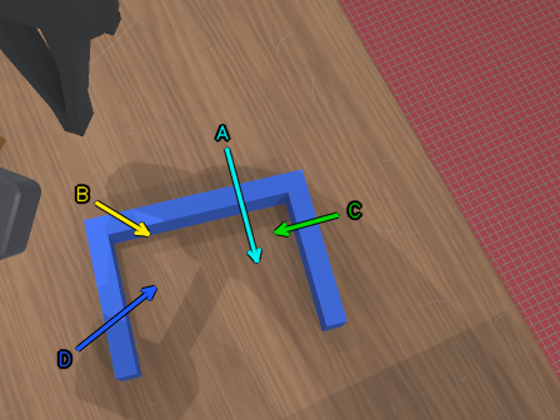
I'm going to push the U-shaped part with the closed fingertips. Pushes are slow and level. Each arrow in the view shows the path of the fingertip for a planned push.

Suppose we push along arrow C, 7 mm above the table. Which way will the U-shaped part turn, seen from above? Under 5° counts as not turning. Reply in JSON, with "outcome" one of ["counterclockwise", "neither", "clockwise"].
{"outcome": "neither"}

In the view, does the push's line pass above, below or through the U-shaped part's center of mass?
Through it

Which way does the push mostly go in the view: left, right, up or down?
left
